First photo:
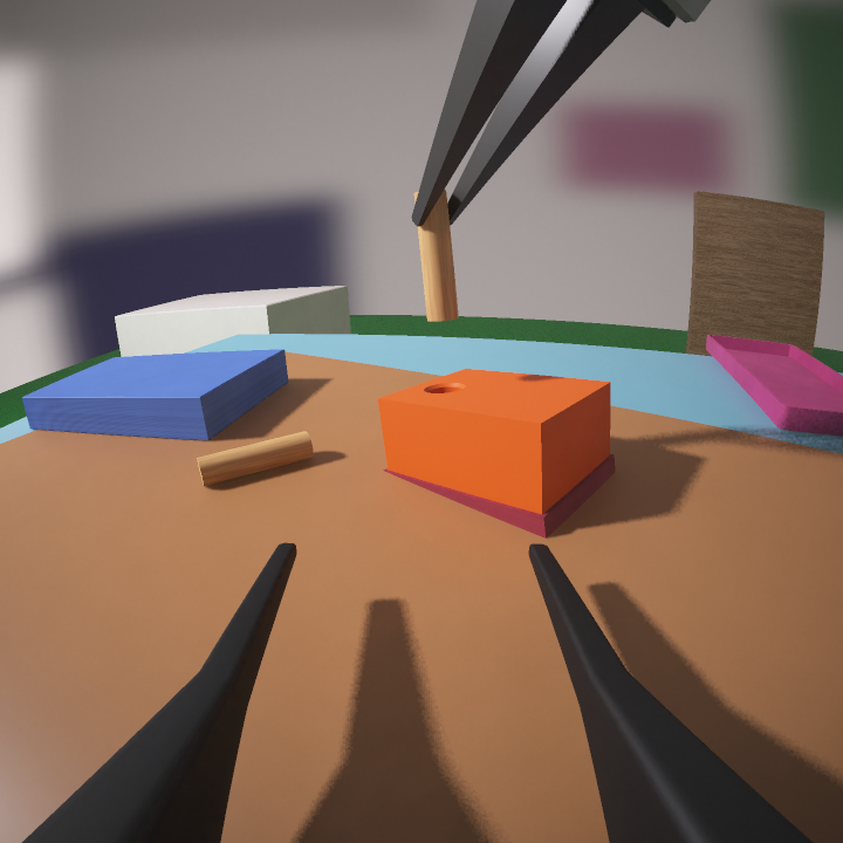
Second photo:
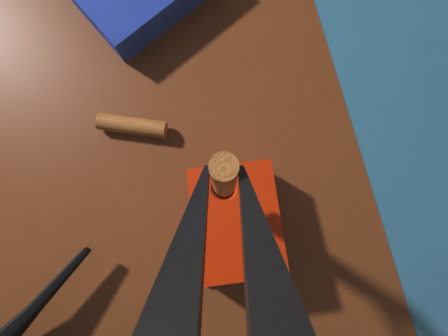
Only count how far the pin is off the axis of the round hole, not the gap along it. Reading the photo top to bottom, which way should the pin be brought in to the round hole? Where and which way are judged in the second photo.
Toward the top
